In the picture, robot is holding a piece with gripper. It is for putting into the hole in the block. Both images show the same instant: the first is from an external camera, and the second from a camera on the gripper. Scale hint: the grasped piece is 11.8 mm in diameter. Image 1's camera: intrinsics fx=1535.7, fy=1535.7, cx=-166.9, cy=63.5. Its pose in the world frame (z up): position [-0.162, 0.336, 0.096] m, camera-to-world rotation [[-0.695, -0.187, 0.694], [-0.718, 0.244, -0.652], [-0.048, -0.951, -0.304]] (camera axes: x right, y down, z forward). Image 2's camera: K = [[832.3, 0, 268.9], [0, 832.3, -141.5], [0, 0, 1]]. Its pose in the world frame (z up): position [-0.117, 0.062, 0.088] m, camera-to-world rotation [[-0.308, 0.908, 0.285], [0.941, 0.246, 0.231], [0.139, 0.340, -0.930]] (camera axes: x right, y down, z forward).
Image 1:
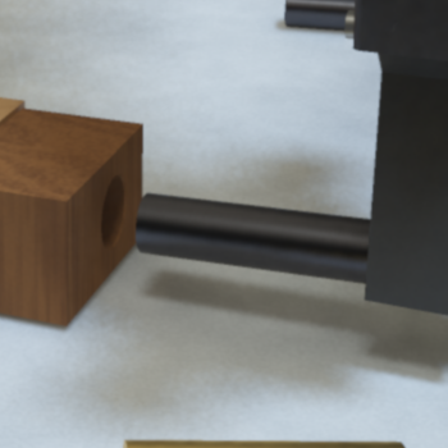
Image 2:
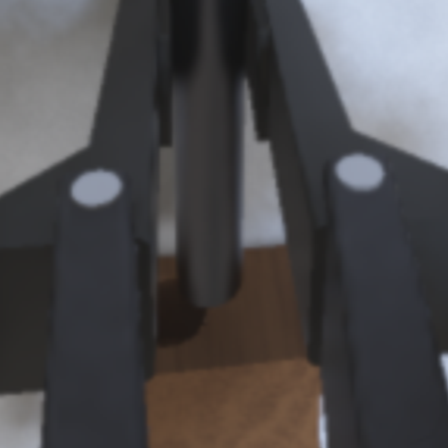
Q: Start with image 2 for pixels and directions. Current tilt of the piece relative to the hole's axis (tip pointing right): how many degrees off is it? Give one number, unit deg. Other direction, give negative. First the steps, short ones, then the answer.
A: Tip at [209, 278]
50 mm back along its center line: [208, 42]
If it were straight, that would be at [207, 36]
The difference has a component of 0.5 px right
At about 6.36 px/mm, that's 0.5 / 6.36 = 0.1 mm
Its rear end leans asin(0.1 / 50) = 0° that way
Final answer: 0
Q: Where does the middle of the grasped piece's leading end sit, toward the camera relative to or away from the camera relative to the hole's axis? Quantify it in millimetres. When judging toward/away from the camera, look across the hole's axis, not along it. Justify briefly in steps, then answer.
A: Image 2: tip at [209, 278], hole at [166, 309]
Image 1: tip at [145, 222], hole at [114, 212]
Let g be the gap along the axis, d the offset away from image 2's camera, and s the offset to the right in image 2
s ≈ 7.8 mm
In image 2 it looks 4.2 mm out along the axis: 0.67 g + 0.74 d - 0.02 s = 4.2
In image 1 it looks 6.1 mm out along the axis: 0.95 g + 0.11 d - 0.27 s = 6.1
Solving: g = 8.9 mm, d = -2.2 mm
Final answer: toward, 2.2 mm
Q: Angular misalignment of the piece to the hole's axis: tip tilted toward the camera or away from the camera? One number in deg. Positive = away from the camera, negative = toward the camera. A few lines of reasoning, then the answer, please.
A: If it were straight, the piece would be seen about 43° from end-on
It's seen about 41° from end-on
Its rear end leans 43 - 41 = 2° toward the camera, so its tip points away from the camera
Final answer: 2
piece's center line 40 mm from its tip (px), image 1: [358, 250]
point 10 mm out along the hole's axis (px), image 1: [162, 219]
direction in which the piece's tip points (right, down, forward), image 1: [-0.87, -0.07, 0.48]
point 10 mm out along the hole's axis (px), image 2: [165, 267]
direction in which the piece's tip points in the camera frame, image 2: [-0.02, 0.93, 0.37]
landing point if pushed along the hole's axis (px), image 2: [209, 316]
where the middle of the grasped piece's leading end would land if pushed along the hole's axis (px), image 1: [101, 215]
